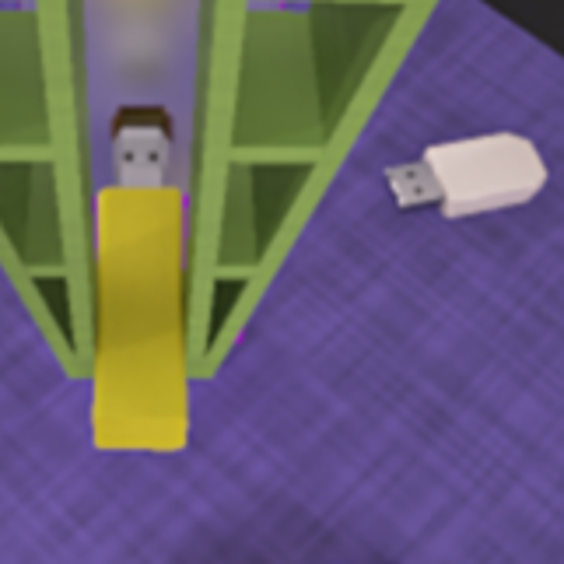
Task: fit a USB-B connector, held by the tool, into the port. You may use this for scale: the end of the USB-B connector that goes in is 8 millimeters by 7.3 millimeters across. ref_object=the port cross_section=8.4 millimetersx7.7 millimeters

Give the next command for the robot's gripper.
Move the USB-B connector 4.4 mm to the far side. Then push it straight in.
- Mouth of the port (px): x=142, y=124
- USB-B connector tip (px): x=141, y=142
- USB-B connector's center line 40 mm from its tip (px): x=140, y=378
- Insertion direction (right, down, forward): [0.00, -0.87, 0.49]
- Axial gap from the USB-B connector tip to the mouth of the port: 7.2 mm
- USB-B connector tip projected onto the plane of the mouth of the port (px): x=141, y=105
